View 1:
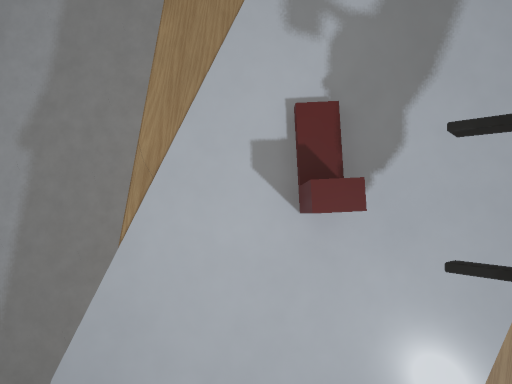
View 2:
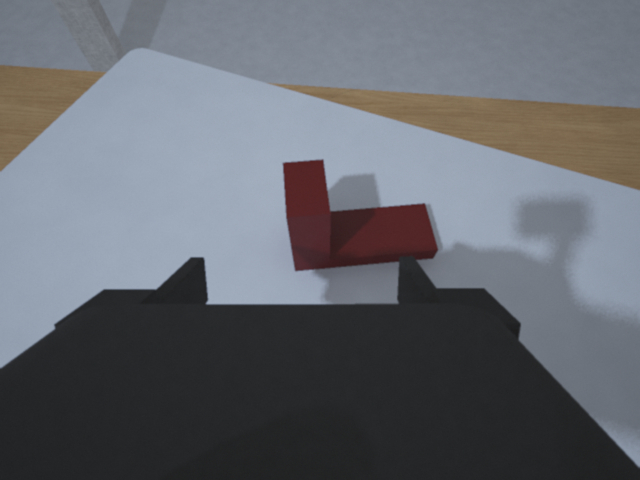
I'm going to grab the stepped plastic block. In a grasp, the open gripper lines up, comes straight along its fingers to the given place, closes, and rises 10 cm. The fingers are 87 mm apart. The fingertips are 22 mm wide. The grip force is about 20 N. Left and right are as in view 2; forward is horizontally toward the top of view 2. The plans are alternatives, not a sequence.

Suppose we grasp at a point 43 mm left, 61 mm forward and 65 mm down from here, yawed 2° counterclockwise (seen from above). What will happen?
A finger hits the stepped plastic block on the way in.

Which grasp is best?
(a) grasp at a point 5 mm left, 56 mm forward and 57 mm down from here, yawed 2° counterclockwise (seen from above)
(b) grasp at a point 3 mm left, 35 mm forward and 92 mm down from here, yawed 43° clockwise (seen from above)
(a)

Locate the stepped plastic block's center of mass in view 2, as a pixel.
(335, 225)

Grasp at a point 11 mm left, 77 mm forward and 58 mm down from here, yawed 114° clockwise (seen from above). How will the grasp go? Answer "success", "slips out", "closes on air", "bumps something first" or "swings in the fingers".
slips out

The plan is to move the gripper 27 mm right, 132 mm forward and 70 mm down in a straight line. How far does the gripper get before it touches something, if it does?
About 141 mm

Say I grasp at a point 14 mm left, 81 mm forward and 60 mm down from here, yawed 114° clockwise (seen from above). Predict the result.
It slips out as the fingers close.

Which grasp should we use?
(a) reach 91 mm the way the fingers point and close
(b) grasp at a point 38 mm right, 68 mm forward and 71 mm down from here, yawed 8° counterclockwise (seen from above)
(a)

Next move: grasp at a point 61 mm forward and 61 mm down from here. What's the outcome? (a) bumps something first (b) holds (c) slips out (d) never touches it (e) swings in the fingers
b

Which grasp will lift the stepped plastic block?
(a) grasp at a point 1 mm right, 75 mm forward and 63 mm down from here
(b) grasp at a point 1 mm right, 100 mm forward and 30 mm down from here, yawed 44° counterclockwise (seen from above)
(a)

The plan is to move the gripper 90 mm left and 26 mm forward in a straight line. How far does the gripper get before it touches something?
All the way
